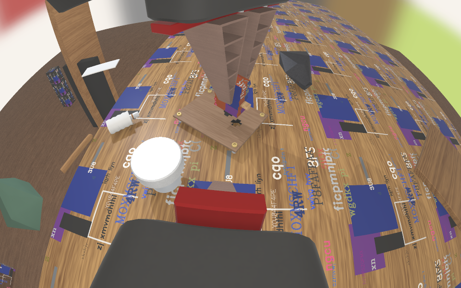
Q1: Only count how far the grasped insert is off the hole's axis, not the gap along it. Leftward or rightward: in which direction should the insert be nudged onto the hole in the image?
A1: Rightward
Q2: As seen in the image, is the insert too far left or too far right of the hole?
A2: Too far left
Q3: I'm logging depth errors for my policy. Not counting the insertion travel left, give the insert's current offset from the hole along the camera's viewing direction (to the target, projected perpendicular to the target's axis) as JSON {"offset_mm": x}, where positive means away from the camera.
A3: {"offset_mm": 5.5}
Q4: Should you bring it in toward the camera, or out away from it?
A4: In toward the camera
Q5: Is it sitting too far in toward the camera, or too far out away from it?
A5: Too far out away from it
